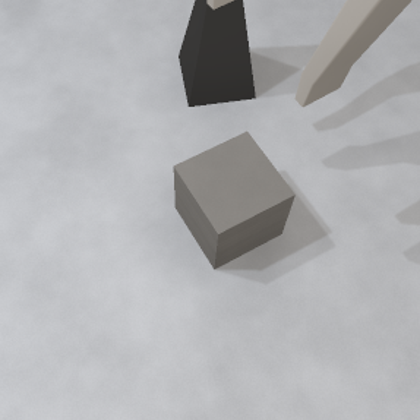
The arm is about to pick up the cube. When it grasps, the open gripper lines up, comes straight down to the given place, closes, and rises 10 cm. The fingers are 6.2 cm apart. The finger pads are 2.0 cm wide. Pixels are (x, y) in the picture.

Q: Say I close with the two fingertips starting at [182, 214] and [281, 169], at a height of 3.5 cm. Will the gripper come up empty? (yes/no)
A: no
